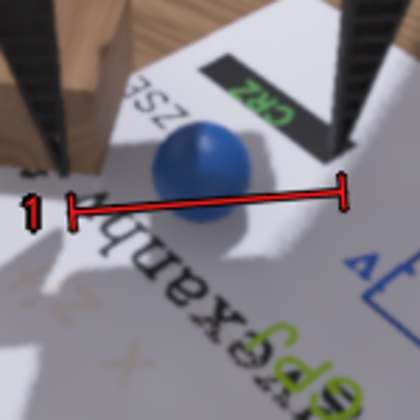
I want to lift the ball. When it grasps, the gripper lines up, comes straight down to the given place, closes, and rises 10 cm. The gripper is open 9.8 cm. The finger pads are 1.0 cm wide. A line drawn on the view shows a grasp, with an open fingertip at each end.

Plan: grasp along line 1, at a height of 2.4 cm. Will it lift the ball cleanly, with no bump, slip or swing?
No.
